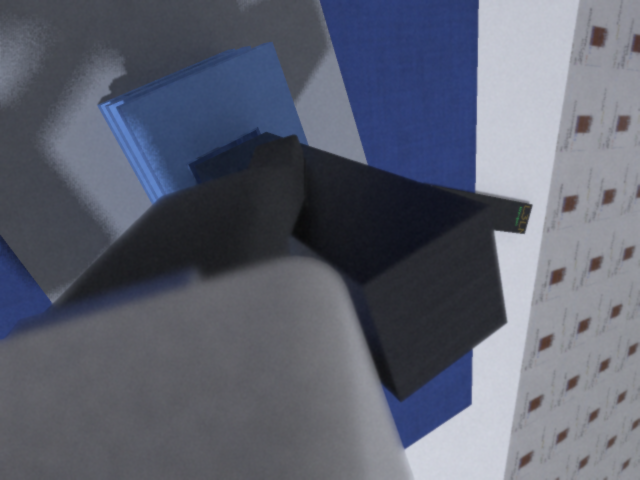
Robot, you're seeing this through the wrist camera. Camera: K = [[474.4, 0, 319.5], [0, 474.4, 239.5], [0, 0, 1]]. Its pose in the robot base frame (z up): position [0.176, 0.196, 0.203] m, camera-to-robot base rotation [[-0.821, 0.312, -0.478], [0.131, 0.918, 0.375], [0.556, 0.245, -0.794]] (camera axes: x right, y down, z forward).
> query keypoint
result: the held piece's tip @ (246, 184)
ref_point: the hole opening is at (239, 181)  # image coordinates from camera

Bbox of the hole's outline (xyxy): [189, 129, 283, 233]
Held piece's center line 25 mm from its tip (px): (275, 202)
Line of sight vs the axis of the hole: 26 degrees
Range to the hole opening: 17.3 cm
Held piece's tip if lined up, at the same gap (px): (246, 184)
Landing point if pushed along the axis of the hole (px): (239, 181)

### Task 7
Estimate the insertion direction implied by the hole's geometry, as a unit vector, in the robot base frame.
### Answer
[0.00, 0.00, -1.00]

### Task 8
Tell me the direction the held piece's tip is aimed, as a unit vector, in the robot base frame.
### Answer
[-0.10, -0.04, -0.99]

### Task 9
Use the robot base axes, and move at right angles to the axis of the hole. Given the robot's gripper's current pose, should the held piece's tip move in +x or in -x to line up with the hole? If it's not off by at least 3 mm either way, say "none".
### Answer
none

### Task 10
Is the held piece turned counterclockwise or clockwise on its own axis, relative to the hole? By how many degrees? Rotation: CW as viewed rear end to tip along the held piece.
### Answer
0 degrees

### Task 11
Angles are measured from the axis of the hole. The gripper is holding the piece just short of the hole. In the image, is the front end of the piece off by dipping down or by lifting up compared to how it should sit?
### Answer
up

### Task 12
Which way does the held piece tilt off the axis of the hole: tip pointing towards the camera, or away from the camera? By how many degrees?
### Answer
4 degrees away
